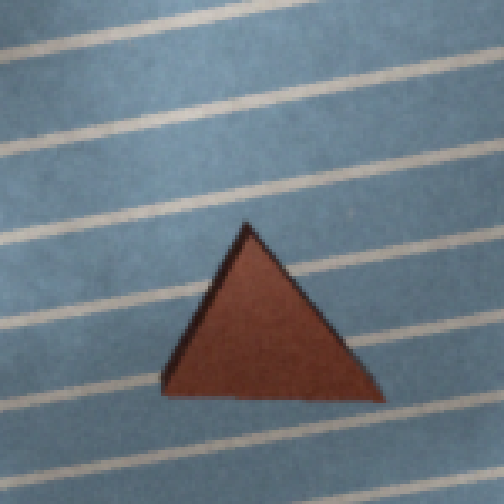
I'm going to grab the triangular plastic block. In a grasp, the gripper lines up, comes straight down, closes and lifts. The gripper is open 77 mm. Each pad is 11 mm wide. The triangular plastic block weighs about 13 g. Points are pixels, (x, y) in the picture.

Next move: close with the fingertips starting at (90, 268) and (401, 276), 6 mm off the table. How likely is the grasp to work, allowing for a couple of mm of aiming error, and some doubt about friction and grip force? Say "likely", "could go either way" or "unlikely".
could go either way
